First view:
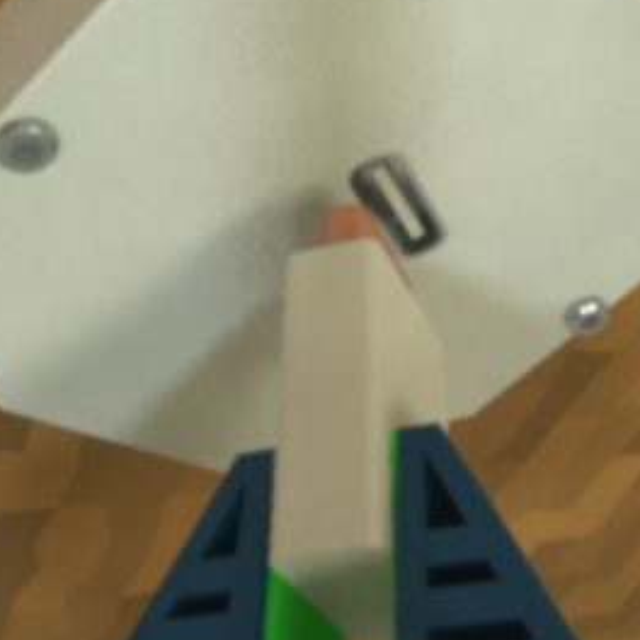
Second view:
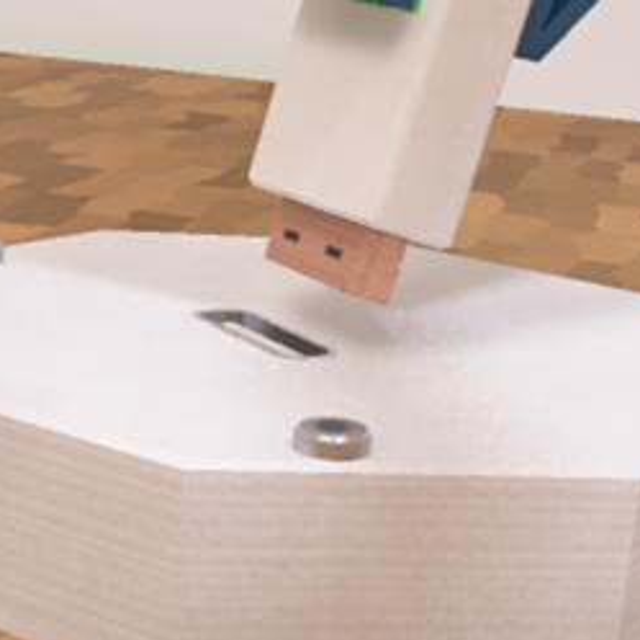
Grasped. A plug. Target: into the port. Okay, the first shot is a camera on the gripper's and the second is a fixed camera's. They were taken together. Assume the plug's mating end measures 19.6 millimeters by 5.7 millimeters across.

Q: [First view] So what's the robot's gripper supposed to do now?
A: Tilt the plug's rear end 16° right and 2° closer to the camera, pivoting on its tip. Move the plug 6 mm right and 2 mm farther from the camera. Then push it straight in.
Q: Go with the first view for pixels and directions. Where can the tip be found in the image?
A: (367, 249)
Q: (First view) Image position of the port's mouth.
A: (400, 208)
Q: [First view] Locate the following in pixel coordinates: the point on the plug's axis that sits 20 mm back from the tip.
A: (369, 406)
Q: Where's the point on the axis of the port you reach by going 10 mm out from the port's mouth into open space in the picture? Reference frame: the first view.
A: (423, 269)
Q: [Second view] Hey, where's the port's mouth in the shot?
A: (263, 333)
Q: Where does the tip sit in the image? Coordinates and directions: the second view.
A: (324, 280)
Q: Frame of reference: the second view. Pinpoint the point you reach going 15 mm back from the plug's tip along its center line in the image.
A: (367, 142)
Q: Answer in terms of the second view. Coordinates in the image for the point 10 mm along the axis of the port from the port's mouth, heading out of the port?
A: (269, 239)
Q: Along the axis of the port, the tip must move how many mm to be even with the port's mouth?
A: 6 mm
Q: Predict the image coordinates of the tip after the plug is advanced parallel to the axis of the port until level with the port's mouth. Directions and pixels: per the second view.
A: (319, 336)
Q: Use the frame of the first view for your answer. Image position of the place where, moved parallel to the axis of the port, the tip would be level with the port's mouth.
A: (355, 213)
